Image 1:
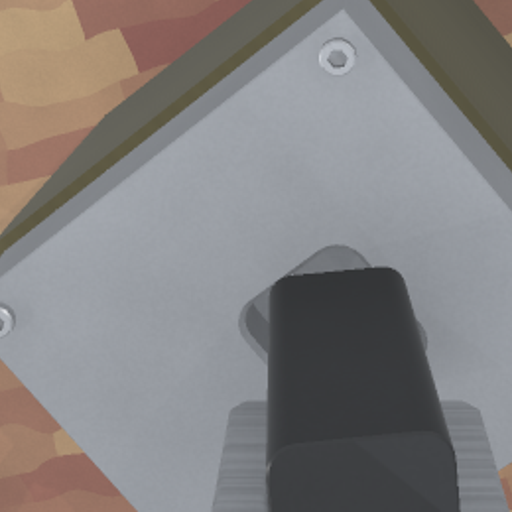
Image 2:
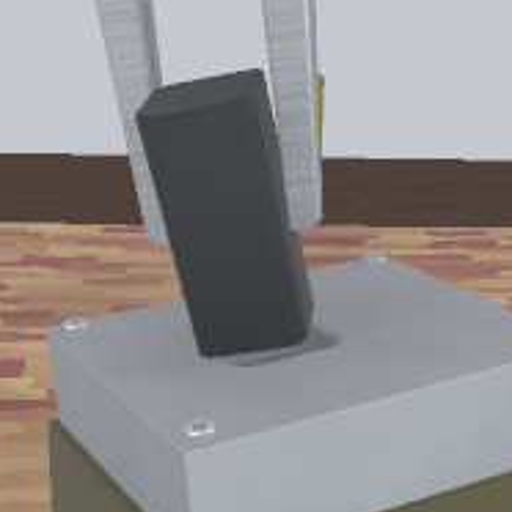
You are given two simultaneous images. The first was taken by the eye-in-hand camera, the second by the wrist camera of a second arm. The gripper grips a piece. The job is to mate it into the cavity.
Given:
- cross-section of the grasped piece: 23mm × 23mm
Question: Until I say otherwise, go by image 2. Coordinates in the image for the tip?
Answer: (258, 329)
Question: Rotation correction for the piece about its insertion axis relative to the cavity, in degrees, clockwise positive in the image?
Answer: -34
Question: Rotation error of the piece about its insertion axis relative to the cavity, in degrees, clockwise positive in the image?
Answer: +34
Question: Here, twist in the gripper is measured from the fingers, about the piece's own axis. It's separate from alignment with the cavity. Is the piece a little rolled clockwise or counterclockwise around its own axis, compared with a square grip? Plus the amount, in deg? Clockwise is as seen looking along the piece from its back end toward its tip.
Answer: 5° counterclockwise
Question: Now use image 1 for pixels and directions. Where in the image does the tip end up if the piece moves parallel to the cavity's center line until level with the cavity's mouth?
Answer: (342, 329)
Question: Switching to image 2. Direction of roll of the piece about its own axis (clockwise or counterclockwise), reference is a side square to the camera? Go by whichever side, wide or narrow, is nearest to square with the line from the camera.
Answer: clockwise
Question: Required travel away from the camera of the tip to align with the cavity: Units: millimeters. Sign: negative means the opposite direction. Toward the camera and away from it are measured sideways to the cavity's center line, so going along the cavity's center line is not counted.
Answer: +0.3
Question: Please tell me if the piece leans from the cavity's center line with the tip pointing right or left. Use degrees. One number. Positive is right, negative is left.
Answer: +8
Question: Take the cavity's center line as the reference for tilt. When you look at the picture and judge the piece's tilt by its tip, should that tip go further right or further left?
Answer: The tip should go further left.
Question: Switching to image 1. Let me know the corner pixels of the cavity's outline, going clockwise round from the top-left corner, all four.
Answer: (233, 319), (342, 240), (432, 346), (323, 421)
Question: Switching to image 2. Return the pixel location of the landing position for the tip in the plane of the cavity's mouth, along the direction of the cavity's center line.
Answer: (259, 339)
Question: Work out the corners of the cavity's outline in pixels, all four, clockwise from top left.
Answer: (193, 335), (291, 312), (345, 342), (240, 368)
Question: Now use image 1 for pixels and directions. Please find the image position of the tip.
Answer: (341, 336)
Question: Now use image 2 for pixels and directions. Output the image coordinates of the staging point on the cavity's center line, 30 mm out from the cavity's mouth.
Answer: (256, 199)
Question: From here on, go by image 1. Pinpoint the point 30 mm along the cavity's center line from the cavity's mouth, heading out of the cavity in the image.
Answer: (317, 445)
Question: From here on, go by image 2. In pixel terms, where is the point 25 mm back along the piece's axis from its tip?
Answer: (231, 218)
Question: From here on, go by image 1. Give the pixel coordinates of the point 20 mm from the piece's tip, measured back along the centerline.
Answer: (349, 397)
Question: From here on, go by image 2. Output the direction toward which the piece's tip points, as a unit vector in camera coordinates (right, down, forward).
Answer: [0.21, 0.86, 0.47]
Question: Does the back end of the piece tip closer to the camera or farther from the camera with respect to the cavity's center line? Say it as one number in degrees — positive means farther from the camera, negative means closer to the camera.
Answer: -3
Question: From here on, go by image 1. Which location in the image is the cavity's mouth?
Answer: (332, 332)
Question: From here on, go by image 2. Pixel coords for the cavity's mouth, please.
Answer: (267, 338)
